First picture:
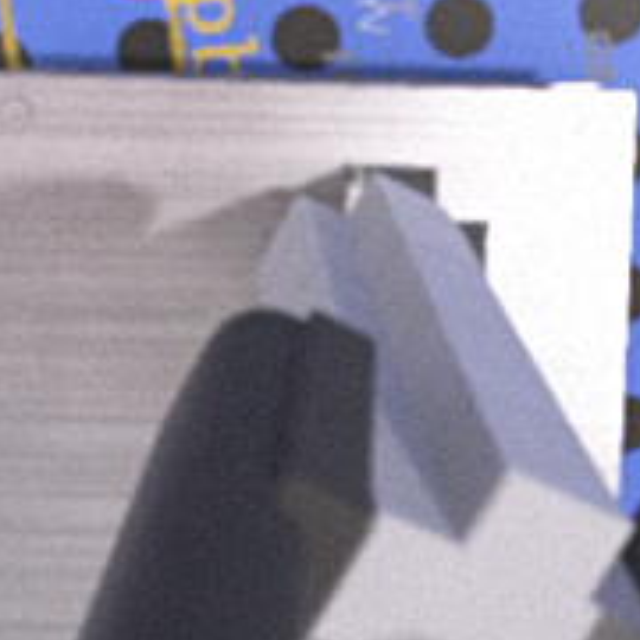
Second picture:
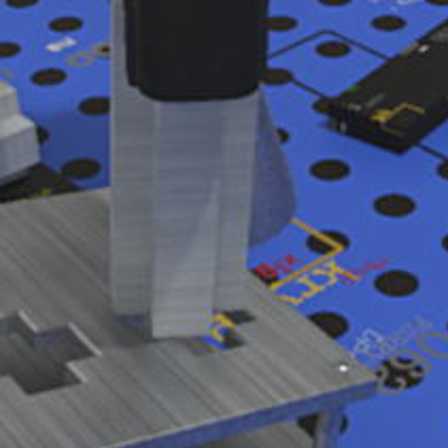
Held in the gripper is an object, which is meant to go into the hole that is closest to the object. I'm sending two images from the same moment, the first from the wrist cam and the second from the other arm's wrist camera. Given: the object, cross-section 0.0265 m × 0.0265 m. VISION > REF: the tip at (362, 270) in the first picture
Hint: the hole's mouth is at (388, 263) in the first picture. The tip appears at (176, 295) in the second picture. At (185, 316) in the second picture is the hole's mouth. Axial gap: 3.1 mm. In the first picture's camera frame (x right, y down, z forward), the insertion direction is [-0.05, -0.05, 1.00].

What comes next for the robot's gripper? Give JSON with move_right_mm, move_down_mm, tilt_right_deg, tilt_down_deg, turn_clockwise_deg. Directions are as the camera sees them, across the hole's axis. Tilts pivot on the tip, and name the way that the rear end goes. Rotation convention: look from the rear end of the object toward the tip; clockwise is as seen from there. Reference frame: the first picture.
{"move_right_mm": 3.7, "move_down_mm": -0.3, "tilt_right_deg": -5, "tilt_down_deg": -11, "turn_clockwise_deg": -27}
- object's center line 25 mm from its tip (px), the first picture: (388, 344)
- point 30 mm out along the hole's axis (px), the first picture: (400, 305)
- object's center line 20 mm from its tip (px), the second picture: (178, 219)
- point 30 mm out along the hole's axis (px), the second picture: (206, 186)
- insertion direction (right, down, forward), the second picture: [-0.15, 0.85, 0.50]
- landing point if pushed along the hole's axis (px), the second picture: (174, 308)
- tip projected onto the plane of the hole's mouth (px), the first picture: (362, 266)
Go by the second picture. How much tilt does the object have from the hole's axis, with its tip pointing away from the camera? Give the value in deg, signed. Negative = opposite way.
11.3
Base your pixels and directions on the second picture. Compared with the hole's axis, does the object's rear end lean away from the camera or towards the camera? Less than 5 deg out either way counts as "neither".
towards
